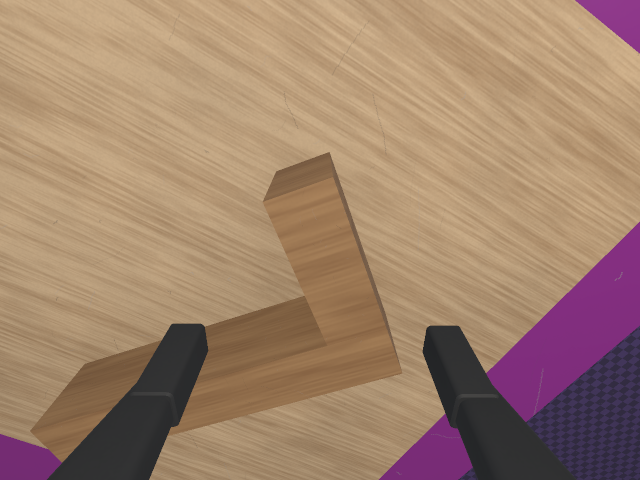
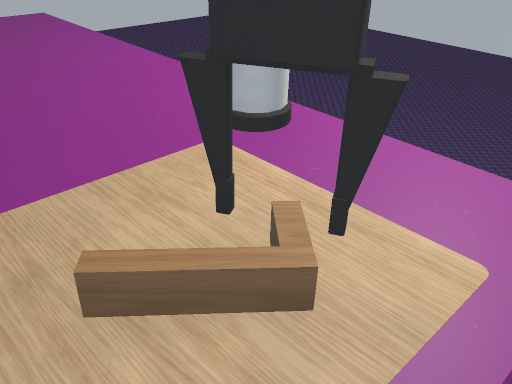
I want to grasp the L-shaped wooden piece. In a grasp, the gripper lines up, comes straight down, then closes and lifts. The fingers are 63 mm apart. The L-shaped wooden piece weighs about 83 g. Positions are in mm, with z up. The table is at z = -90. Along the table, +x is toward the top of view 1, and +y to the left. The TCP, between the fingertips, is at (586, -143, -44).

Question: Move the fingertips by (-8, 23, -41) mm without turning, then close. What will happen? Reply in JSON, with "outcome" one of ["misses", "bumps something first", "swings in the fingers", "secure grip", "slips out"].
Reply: {"outcome": "bumps something first"}
